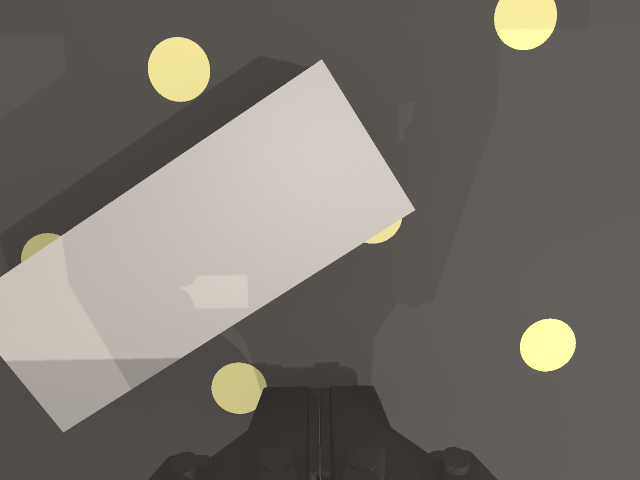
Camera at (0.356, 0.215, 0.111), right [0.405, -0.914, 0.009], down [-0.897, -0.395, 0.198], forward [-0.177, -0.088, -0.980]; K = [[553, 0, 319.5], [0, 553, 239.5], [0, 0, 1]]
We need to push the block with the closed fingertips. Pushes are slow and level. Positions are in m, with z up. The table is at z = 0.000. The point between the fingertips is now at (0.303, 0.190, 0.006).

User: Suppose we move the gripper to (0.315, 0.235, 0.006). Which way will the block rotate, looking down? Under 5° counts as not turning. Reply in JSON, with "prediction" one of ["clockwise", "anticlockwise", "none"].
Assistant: {"prediction": "clockwise"}
